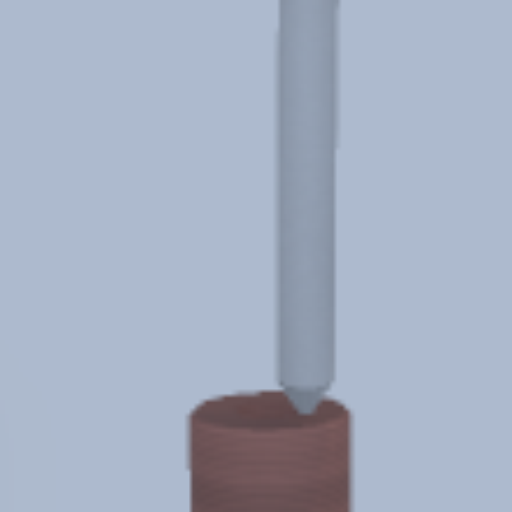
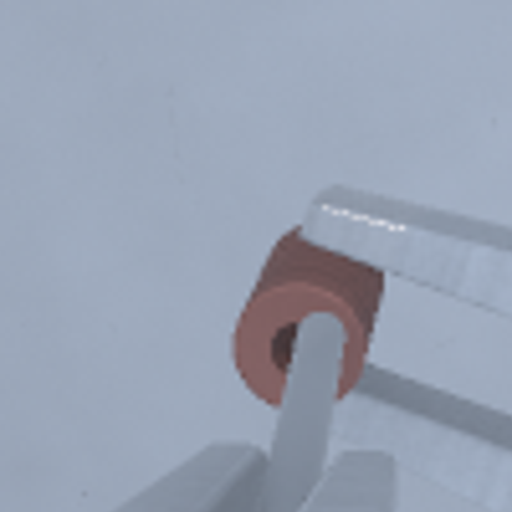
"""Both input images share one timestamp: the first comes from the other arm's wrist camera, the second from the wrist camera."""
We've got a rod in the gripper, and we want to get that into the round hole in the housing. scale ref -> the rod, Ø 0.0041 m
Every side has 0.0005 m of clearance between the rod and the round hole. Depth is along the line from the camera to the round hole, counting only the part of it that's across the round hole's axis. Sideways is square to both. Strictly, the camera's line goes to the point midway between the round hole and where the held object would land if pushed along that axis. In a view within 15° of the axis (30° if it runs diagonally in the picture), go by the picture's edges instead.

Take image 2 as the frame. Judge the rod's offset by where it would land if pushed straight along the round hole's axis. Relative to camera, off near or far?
Near

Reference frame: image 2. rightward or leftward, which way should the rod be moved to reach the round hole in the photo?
leftward

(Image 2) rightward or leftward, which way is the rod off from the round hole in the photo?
rightward

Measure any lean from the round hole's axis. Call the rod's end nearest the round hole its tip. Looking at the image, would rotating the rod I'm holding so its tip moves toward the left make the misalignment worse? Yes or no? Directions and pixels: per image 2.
Yes

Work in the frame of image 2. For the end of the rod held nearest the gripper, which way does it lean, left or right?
right

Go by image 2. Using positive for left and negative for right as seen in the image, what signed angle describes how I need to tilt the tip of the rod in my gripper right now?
-2°
